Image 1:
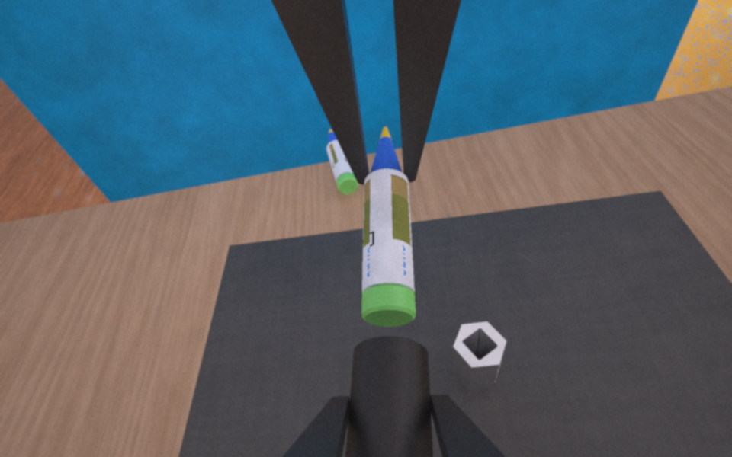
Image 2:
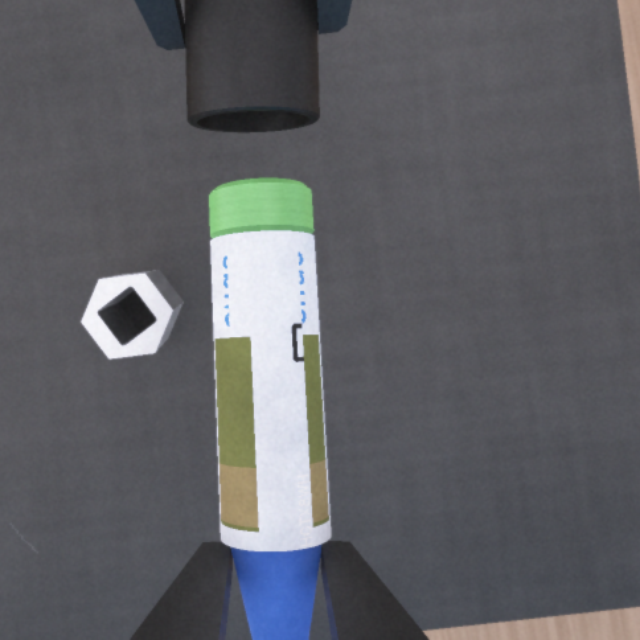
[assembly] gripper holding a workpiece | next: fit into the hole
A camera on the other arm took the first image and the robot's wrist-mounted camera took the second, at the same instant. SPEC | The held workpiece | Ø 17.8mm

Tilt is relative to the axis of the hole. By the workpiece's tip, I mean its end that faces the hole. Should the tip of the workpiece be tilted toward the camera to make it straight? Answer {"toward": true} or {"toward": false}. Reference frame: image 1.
{"toward": true}

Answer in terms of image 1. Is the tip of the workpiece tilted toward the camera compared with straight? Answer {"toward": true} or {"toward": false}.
{"toward": false}

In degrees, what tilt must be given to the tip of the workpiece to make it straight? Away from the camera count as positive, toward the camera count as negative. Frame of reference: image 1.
-8°

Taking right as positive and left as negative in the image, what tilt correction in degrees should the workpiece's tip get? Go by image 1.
-2°

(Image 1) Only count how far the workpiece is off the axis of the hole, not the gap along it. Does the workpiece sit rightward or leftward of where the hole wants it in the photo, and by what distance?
Leftward, 0.8 mm
